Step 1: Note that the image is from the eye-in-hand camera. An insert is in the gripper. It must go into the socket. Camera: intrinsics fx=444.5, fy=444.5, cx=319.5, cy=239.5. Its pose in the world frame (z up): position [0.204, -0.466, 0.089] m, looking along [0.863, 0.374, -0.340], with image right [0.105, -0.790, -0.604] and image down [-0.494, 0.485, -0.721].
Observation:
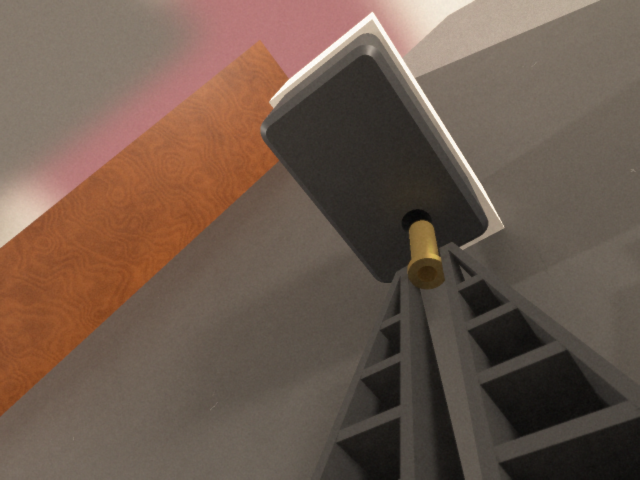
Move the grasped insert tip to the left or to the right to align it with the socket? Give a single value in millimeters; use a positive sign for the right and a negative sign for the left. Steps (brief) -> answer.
Leading end at (421, 231), socket at (416, 222)
Gap along the axis ≈ 5.1 mm
Pushed straight in, it lands at (419, 222)
Its miss has a component of 3.2 px to the right
Scale that way ≈ 3.67 px/mm
Offset = 3.2 / 3.67 = 0.9 mm
Answer: -0.9
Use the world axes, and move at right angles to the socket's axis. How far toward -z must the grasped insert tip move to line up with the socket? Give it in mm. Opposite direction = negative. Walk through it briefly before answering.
Move to the right ≈ -0.9 mm, along [0.00, -0.93, -0.38]
Move away from the viewer ≈ -0.1 mm, along [0.00, 0.38, -0.93]
z: -0.9 × -0.38 + -0.1 × -0.93 = 0.4 mm
Answer: -0.4
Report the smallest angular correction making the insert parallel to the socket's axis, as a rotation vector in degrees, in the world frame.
[0, 0, 2]
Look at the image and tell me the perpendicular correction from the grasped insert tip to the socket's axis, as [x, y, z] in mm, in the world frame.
[0.0, 0.8, 0.4]
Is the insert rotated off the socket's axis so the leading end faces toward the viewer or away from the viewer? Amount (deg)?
1° toward
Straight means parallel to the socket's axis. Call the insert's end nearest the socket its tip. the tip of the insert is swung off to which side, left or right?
right
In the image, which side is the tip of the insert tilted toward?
Right
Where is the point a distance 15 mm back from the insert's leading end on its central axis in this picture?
(425, 262)
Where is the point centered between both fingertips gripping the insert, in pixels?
(428, 263)
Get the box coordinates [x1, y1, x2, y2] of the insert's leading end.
[409, 220, 434, 241]
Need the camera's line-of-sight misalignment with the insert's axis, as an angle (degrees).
30
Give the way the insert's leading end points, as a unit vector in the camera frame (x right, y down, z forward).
[0.13, -0.51, 0.85]
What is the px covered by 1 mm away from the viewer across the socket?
3.2
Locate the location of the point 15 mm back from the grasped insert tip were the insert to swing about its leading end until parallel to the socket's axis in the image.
(427, 261)
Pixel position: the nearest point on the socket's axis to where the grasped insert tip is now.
(418, 231)
